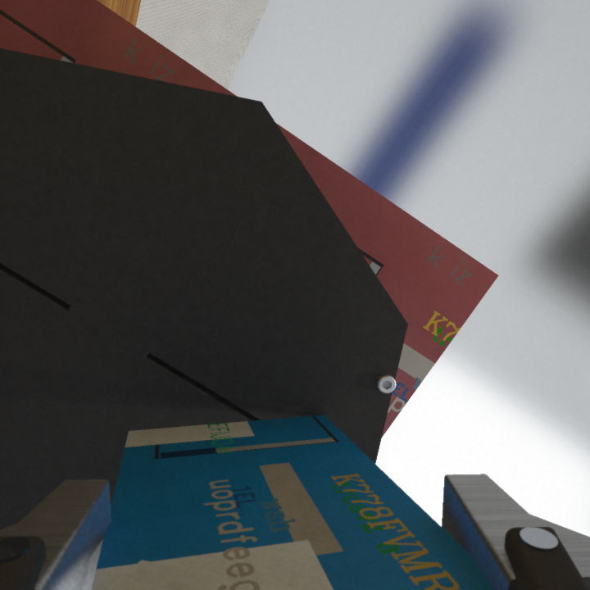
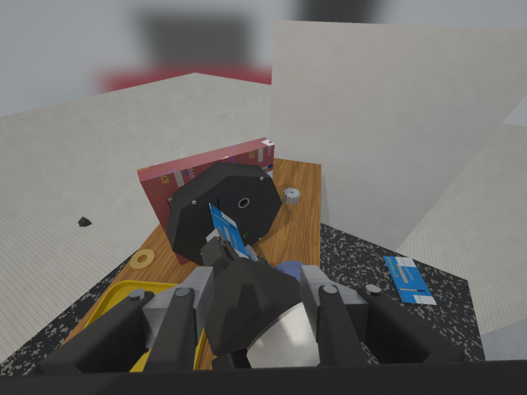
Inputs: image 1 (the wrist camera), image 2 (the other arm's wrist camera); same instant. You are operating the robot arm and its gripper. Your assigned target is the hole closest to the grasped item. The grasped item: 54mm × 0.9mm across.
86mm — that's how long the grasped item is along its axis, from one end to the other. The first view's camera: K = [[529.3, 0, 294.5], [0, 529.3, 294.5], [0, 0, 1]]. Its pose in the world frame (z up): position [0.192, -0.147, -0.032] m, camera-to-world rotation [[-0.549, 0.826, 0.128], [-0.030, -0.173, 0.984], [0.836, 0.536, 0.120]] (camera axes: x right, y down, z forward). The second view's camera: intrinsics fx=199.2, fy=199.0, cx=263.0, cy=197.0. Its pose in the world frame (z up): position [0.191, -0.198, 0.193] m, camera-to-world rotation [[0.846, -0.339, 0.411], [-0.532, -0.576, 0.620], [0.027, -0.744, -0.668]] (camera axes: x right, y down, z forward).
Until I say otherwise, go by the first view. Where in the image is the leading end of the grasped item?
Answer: [230, 423]

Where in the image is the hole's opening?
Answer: [229, 404]

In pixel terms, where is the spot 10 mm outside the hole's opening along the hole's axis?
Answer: [225, 418]

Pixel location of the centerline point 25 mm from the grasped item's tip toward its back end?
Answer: [242, 455]

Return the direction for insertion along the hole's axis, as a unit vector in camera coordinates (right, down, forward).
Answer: [-0.03, -0.17, 0.98]

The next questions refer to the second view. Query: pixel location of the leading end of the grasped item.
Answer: [222, 213]

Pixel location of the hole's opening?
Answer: [219, 212]

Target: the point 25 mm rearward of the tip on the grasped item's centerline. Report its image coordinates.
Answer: [226, 224]

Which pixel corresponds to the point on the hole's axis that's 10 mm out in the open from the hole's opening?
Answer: [222, 217]

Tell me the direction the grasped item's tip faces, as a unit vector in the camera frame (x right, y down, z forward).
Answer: [-0.34, -0.55, 0.76]

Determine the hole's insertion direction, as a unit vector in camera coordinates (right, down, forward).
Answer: [-0.53, -0.58, 0.62]

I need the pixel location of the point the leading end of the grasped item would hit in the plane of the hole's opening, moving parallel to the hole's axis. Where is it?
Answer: [221, 210]

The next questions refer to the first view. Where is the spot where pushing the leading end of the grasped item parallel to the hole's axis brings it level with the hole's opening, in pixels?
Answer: [232, 415]

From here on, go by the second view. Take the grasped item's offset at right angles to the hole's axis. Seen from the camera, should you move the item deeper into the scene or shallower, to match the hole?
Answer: Deeper

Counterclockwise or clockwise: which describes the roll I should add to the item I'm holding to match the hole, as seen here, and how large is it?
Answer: Clockwise, 33°.

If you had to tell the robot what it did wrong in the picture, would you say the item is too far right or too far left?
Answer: I'd say it's too far right.

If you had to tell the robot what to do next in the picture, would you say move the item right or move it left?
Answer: I'd say move it left.

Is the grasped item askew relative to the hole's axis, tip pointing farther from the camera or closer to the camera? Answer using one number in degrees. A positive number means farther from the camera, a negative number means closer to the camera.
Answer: 9
